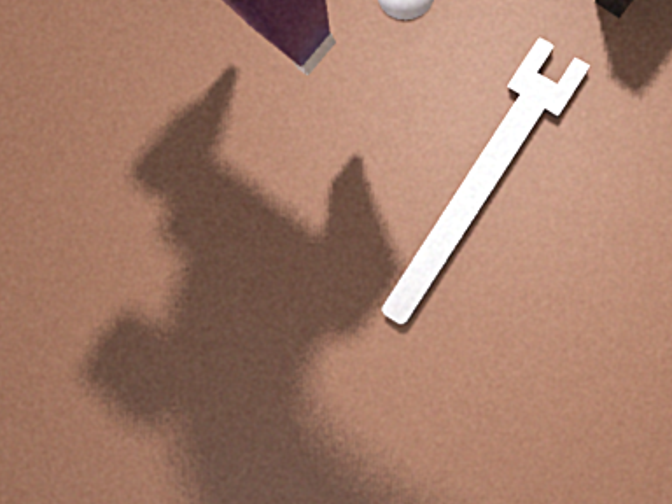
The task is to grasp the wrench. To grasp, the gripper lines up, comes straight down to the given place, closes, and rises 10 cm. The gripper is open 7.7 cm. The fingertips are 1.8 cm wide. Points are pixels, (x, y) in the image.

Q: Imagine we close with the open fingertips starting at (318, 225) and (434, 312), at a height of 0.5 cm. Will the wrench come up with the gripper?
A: Yes.
